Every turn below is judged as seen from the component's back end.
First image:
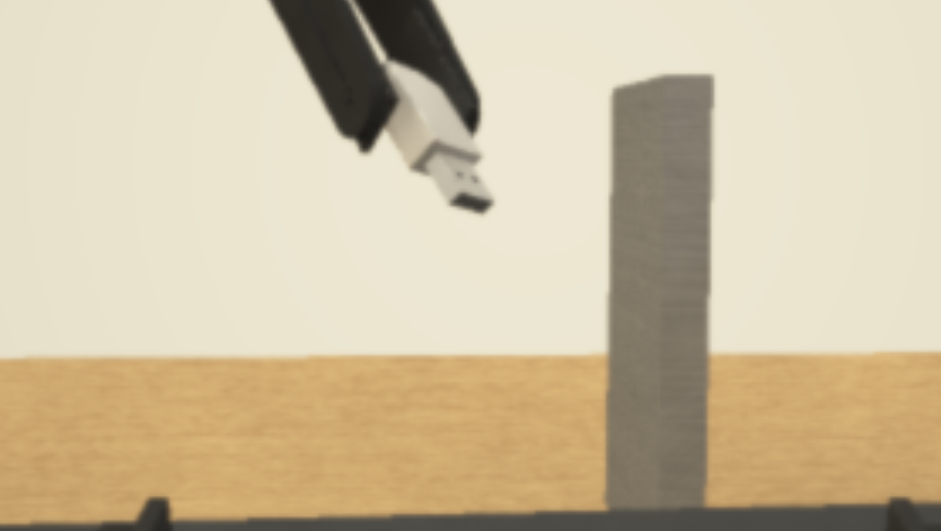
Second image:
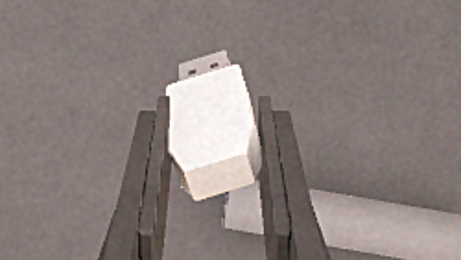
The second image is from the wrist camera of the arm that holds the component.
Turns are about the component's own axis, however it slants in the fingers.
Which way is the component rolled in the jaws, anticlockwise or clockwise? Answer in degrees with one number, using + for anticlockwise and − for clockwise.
16
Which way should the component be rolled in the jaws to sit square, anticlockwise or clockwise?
Clockwise
